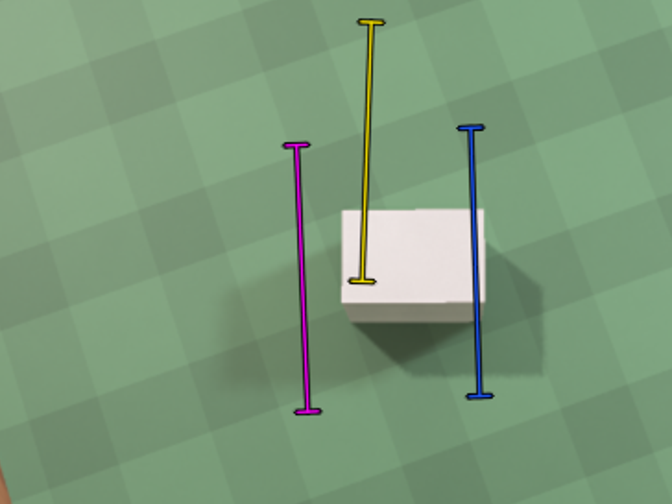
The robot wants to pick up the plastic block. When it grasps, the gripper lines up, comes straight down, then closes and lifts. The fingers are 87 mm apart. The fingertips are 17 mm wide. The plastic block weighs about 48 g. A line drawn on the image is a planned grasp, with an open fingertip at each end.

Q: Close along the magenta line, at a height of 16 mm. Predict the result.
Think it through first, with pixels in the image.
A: Open fingertips: [296, 145] and [307, 411]
Way in: clear.
Between the pads: nothing. They close 6 mm to the side of it.
Answer: The fingers miss it, and close on air.
